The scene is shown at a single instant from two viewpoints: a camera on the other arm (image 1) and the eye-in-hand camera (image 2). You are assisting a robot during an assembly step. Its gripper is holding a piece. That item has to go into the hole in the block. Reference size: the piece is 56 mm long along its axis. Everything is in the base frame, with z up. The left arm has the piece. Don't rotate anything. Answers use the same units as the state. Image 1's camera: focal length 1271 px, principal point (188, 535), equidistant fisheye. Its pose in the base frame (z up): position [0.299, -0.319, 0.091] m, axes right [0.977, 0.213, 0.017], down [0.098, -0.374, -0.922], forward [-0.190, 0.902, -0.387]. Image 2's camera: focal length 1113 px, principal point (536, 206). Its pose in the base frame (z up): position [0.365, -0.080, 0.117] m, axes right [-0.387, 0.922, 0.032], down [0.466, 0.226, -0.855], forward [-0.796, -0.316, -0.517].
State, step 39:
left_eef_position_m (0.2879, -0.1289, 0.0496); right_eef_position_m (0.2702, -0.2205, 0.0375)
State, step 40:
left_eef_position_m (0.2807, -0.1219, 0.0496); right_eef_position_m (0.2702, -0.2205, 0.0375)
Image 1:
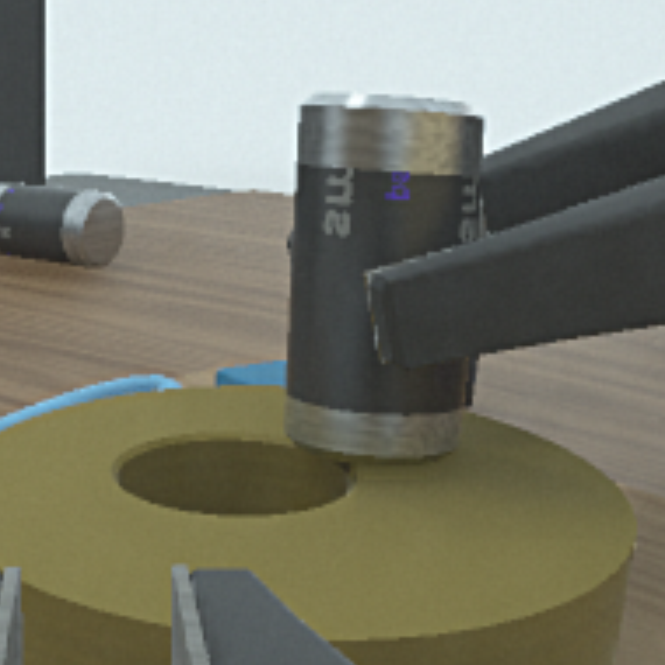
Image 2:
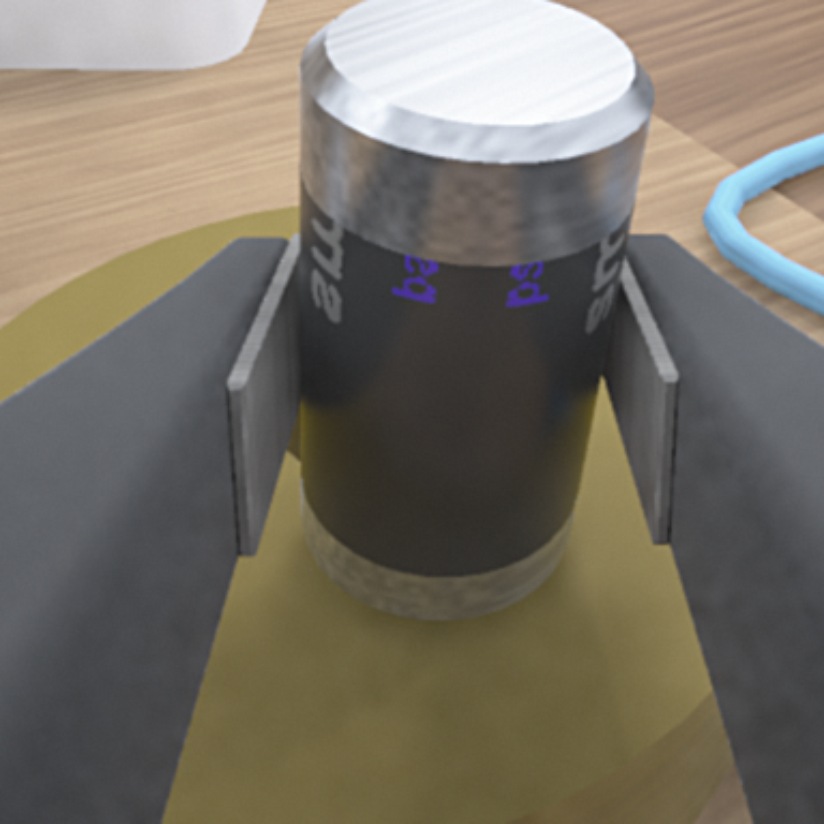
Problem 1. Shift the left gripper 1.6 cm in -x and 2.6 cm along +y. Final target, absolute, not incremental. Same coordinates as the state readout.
(0.2647, -0.0959, 0.0496)
